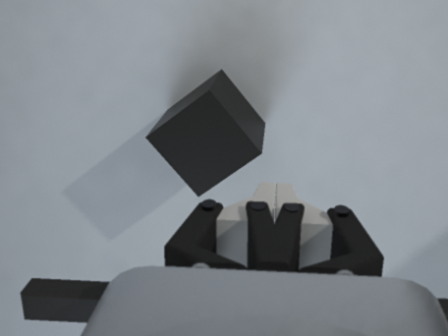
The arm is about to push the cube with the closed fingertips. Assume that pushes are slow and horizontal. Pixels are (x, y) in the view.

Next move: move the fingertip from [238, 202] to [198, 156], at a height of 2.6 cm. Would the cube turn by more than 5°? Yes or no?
Yes
